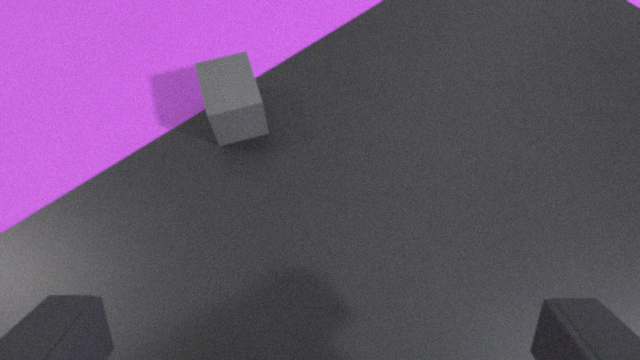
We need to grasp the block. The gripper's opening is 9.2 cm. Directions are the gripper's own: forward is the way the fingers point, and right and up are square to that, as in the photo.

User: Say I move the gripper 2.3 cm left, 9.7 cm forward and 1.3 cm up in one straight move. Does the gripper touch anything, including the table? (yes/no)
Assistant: yes
